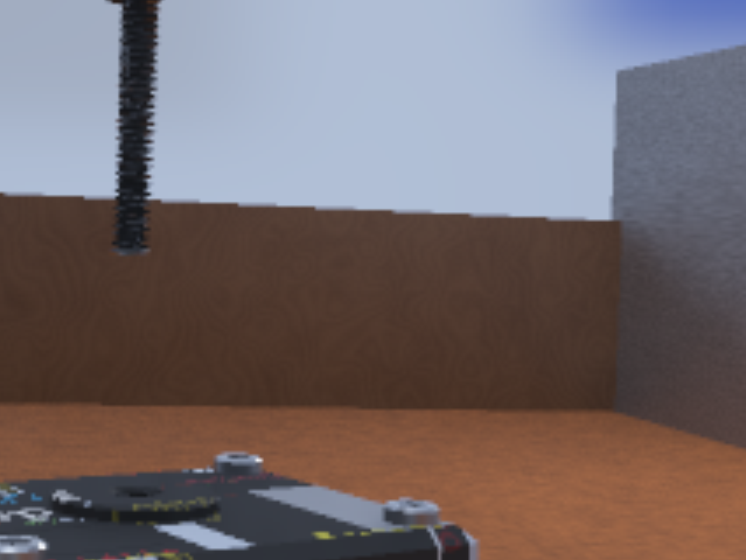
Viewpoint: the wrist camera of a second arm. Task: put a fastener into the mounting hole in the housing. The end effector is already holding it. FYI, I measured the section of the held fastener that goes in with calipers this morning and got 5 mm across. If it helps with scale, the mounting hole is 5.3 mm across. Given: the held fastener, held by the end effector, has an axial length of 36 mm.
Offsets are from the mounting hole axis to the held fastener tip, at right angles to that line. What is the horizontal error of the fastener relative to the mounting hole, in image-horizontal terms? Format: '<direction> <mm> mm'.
left 1.9 mm
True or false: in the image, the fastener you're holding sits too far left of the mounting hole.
True
